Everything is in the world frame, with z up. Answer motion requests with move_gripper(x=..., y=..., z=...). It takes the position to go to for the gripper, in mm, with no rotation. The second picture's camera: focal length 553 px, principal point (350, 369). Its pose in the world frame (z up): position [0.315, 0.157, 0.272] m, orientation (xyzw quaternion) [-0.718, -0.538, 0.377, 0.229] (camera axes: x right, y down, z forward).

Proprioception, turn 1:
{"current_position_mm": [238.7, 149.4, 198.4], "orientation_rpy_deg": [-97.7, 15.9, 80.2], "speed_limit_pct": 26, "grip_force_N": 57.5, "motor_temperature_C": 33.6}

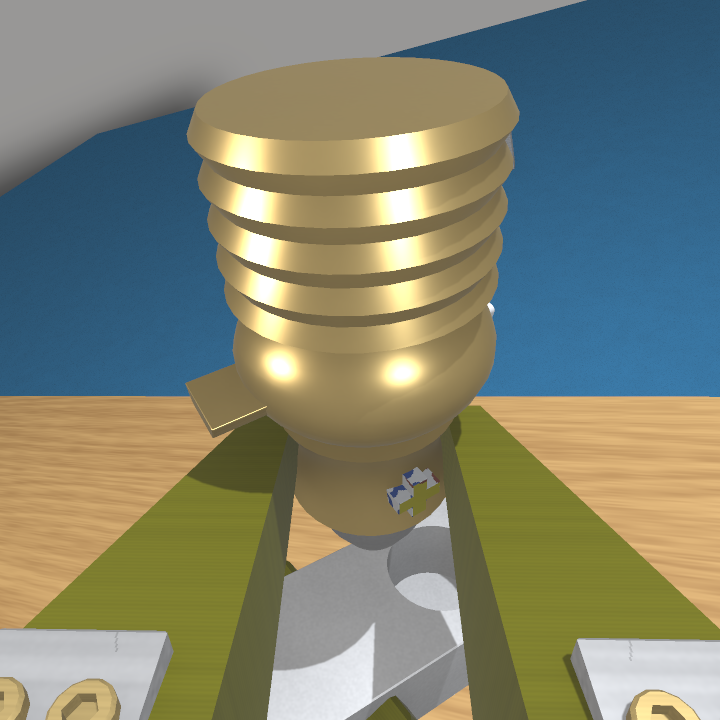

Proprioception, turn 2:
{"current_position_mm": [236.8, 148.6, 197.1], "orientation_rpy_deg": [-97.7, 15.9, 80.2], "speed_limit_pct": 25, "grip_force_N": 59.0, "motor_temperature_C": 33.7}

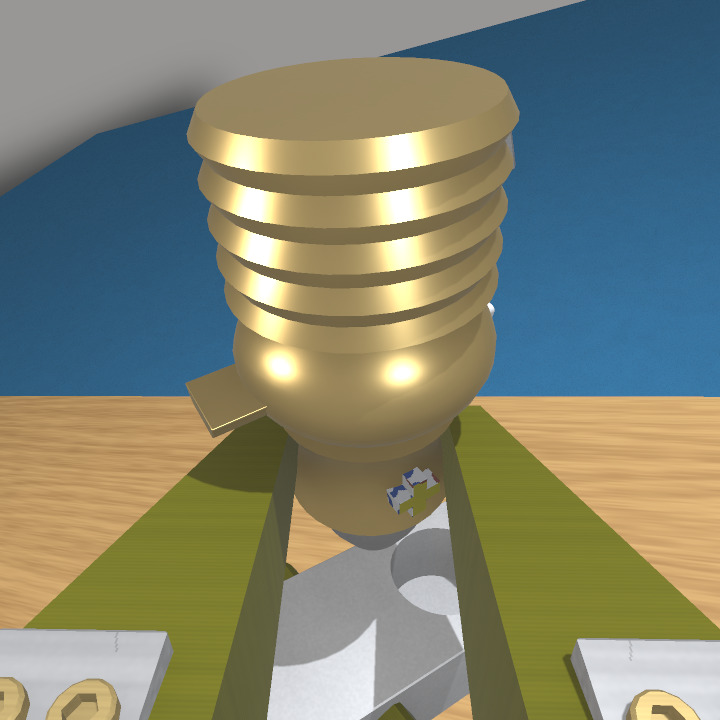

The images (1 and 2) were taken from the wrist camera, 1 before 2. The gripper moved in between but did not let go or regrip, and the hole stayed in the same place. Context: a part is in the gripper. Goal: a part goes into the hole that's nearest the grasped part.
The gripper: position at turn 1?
[238.7, 149.4, 198.4]
